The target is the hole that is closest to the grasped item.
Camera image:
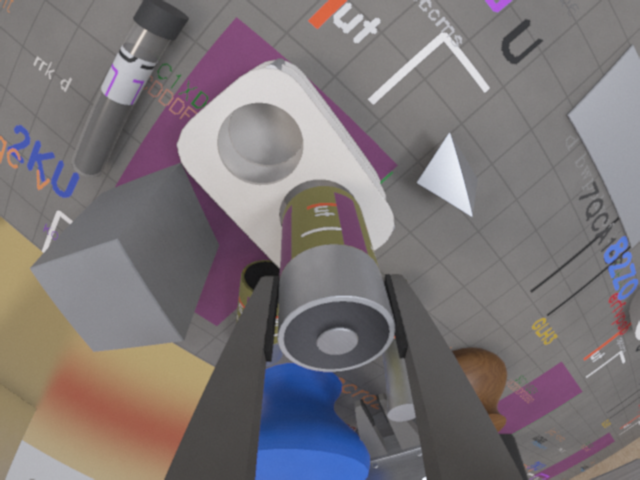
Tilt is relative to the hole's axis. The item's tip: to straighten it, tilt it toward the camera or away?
Away, by 2°.
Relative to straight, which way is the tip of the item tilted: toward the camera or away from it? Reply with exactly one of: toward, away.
toward
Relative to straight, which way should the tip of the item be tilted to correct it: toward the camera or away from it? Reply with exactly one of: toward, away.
away
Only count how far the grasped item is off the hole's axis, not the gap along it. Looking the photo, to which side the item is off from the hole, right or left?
Right
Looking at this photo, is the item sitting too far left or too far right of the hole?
It's sitting too far right.
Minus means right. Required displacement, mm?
1.3 mm
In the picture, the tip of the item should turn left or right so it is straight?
right
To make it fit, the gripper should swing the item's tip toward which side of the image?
Right
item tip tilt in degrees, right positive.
-3
